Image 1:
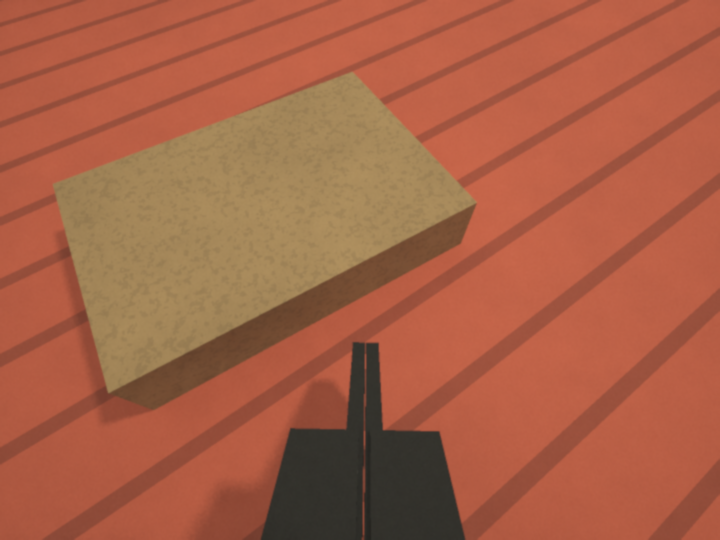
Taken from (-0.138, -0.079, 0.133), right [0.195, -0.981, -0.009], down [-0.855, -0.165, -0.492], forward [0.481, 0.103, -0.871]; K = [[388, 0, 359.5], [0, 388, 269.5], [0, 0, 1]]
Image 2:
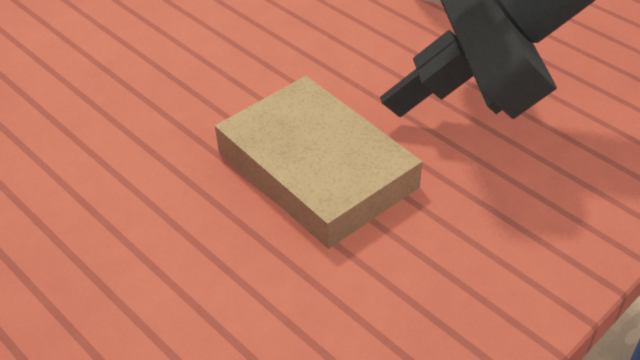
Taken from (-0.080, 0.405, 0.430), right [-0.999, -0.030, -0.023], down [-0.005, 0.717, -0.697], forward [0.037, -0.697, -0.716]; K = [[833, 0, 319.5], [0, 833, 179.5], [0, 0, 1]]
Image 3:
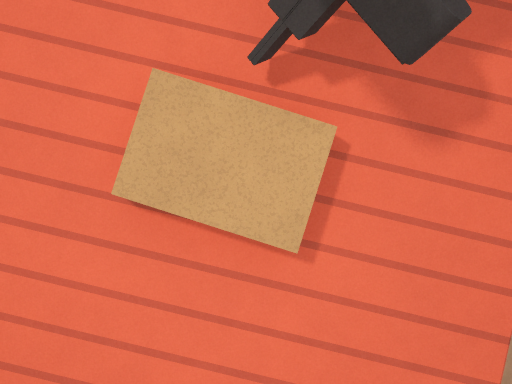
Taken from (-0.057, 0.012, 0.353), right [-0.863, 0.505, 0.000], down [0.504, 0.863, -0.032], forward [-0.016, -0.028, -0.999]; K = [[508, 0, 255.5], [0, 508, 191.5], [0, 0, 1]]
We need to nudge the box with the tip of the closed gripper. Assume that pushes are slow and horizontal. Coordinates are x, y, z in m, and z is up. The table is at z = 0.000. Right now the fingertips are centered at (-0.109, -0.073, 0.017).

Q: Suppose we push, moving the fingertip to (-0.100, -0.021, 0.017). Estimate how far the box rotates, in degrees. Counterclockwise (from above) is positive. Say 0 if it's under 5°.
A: -17

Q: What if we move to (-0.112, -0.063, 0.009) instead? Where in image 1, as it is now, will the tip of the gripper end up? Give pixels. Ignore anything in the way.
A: (330, 382)

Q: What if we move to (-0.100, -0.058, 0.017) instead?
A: (321, 335)
